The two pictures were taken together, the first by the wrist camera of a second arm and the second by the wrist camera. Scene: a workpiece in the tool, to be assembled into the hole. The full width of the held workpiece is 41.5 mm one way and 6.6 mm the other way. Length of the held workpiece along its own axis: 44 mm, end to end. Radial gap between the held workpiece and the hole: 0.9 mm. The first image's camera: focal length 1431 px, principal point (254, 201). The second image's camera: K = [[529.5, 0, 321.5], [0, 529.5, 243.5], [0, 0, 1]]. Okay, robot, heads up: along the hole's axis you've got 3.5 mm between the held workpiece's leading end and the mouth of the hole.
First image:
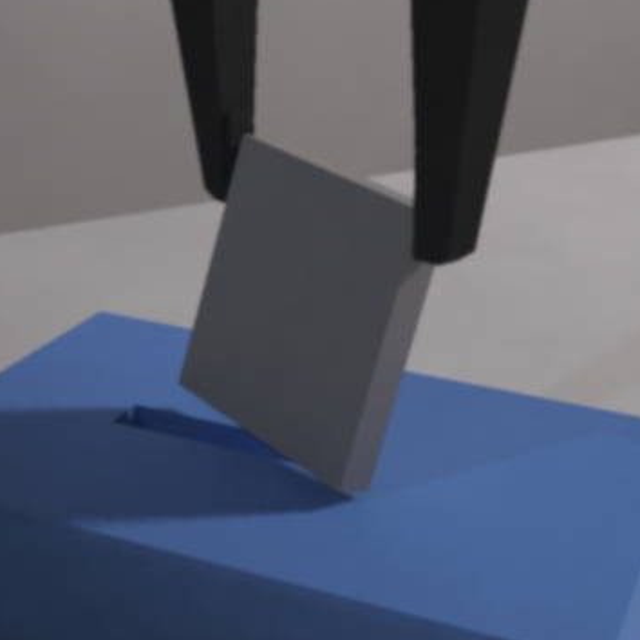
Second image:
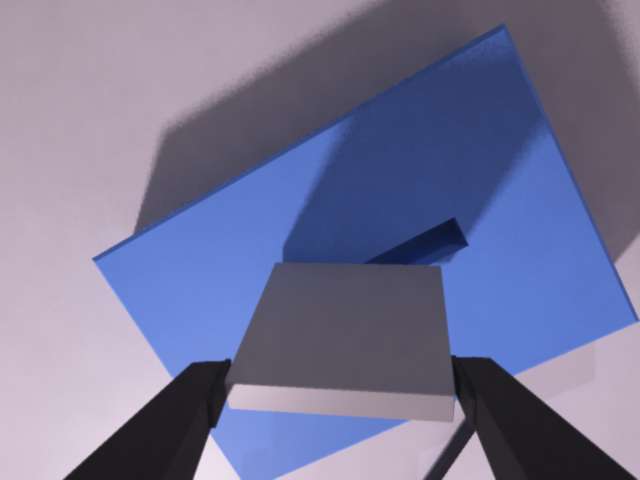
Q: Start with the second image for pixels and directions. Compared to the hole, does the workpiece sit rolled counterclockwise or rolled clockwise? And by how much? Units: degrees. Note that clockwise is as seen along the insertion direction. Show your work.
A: Across its leading end, its midline runs from (276, 272) to (440, 276)
Matched to the hole, that would run from (288, 303) to (432, 242)
So it's rolled about 27° clockwise
Answer: Clockwise, 27°

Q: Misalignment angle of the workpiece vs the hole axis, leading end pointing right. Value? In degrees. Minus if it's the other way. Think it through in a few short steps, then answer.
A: Leading end at (356, 274)
30 mm back along its center line: (344, 351)
If it were straight, that would be at (354, 322)
The difference has a component of 11.4 px left
At about 4.96 px/mm, that's 11.4 / 4.96 = 2.3 mm
Its back end leans asin(2.3 / 30) = 4° that way, so its leading end points right
Answer: 4

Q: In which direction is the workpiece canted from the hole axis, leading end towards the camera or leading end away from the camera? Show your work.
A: Leading end at (356, 274)
30 mm back along its center line: (344, 351)
If it were straight, that would be at (354, 322)
The difference has a component of 30.2 px away from the camera
At about 4.56 px/mm, that's 30.2 / 4.56 = 6.6 mm
Its back end leans asin(6.6 / 30) = 13° that way, so its leading end points towards the camera
Answer: Towards
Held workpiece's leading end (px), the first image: (268, 434)
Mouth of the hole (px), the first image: (238, 438)
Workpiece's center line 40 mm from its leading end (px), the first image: (333, 198)
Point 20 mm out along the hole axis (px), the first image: (243, 325)
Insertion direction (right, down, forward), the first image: [-0.04, 0.96, 0.27]
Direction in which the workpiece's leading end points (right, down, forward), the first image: [-0.26, 0.95, 0.18]
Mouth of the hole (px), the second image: (384, 269)
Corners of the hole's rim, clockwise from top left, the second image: (304, 292), (454, 216), (469, 245), (320, 318)
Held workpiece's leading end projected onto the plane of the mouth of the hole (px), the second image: (356, 270)
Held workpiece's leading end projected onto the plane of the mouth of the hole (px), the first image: (267, 454)
